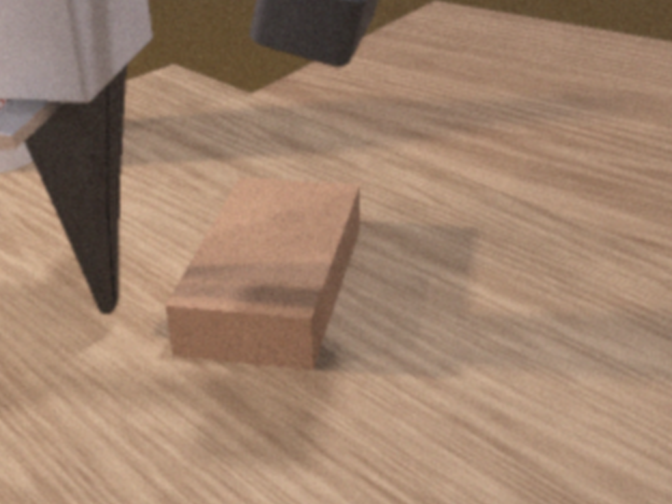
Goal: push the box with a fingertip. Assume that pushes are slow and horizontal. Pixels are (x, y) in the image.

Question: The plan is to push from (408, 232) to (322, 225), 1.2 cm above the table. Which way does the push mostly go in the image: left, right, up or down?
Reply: left

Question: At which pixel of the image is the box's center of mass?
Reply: (272, 264)

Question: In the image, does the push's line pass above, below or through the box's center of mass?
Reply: Above it

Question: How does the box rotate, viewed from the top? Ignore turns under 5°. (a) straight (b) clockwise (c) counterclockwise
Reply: c
